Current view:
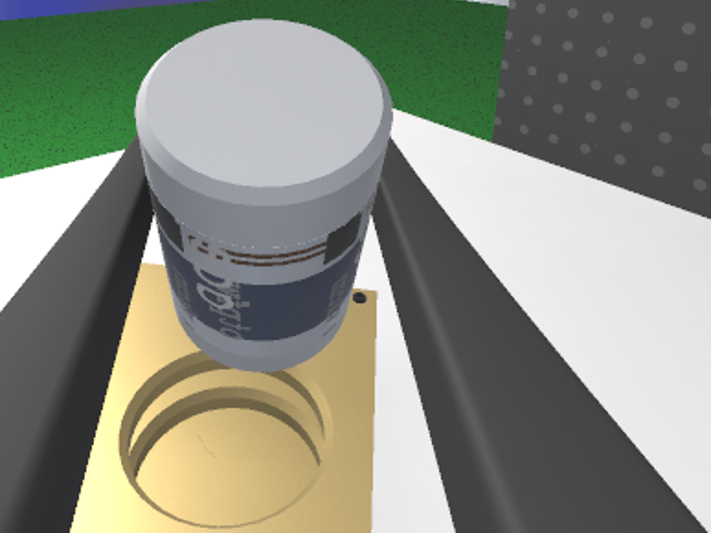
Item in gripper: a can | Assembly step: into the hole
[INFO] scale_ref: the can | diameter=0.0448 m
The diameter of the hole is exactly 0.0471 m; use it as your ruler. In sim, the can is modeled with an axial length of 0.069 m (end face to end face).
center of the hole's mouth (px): (227, 421)
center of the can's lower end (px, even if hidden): (261, 284)
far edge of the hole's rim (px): (228, 351)
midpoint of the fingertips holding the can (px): (262, 149)
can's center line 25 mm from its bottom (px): (261, 230)
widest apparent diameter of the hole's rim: 198 px
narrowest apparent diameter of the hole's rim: 165 px
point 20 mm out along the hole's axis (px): (225, 353)
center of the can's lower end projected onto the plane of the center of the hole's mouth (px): (261, 369)
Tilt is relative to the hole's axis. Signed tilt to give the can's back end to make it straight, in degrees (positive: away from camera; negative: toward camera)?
+27.3°
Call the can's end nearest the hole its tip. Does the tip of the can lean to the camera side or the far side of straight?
It leans to the far side, by 27.3°.
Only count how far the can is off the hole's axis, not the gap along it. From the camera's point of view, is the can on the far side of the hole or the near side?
The far side
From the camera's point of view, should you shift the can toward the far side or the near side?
The near side
